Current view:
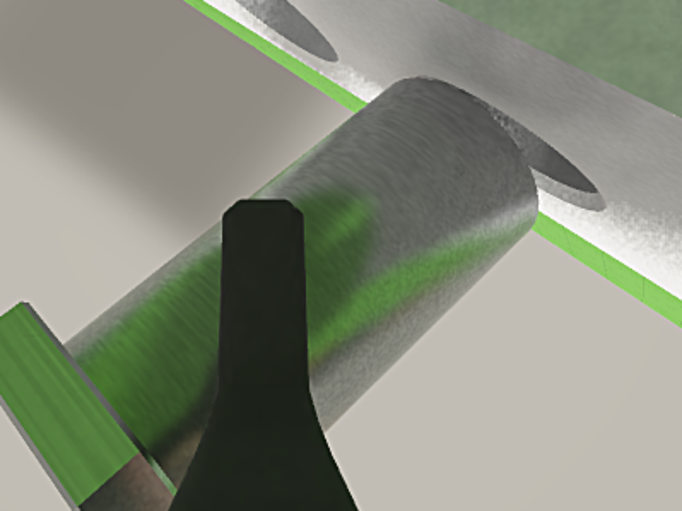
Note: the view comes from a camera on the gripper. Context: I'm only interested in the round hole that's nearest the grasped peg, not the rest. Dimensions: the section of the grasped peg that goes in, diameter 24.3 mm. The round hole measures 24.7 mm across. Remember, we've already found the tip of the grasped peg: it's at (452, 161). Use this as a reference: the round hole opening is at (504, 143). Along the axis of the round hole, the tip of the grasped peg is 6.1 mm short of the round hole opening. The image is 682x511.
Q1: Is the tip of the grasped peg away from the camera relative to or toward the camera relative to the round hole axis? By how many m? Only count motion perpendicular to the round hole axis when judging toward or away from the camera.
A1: Toward, 0.0032 m
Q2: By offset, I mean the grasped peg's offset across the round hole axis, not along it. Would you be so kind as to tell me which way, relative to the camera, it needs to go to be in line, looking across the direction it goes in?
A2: Away from the camera
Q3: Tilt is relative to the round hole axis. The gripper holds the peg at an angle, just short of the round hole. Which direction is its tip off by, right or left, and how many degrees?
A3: Right, 9.0 degrees
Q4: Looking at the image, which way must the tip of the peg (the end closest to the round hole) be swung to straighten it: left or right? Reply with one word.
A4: left
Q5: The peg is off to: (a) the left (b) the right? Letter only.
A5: a
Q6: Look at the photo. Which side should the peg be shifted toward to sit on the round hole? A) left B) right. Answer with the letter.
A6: B
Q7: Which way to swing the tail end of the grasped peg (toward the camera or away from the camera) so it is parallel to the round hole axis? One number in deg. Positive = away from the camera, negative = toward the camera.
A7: 24.7
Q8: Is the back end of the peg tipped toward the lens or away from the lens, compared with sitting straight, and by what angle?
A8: Toward the lens, 24.7°
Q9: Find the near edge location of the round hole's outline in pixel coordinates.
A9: (519, 127)
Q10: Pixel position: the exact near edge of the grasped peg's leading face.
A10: (493, 118)
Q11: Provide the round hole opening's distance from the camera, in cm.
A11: 10.0 cm
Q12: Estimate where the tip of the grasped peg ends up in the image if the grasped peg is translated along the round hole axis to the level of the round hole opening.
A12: (482, 122)
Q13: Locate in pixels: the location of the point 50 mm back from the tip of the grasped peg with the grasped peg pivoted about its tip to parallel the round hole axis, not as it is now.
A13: (207, 482)
